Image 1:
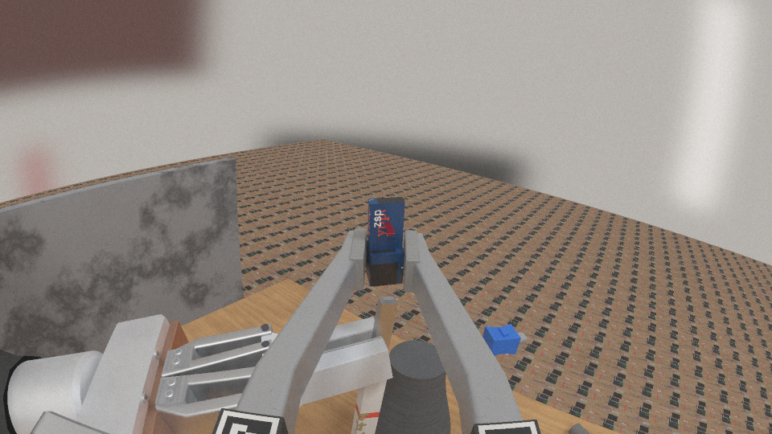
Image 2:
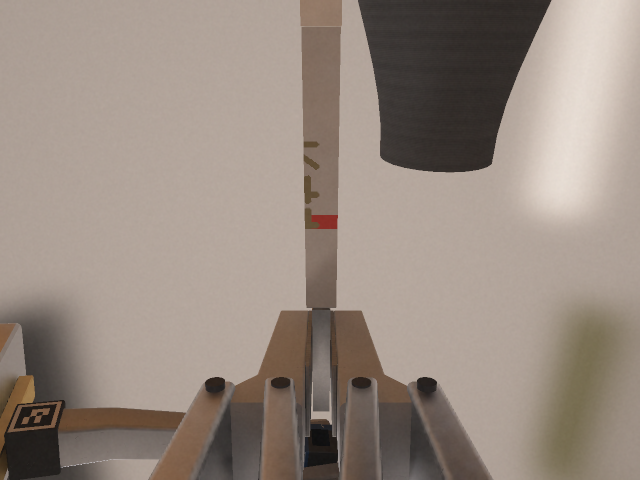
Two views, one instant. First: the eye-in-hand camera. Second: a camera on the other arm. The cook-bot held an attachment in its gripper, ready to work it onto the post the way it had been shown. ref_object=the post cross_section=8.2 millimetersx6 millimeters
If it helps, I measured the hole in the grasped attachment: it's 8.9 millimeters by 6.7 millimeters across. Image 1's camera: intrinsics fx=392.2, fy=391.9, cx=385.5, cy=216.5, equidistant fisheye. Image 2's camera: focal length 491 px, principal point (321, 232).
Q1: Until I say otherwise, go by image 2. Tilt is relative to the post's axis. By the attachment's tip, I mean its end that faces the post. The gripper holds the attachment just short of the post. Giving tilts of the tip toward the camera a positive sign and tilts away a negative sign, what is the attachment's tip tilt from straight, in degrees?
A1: -9°
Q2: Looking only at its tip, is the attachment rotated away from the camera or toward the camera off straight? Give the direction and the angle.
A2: Away from the camera, 9°
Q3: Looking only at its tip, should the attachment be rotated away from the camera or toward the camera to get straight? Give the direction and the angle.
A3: Toward the camera, 9°
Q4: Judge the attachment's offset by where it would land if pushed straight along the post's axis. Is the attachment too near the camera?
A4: Yes
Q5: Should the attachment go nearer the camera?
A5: No
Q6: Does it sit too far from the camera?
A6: No.
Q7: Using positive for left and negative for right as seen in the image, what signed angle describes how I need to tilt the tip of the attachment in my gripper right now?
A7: 6°
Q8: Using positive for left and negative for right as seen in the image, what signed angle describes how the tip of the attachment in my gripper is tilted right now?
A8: -6°
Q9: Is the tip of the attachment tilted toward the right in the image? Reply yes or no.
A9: yes
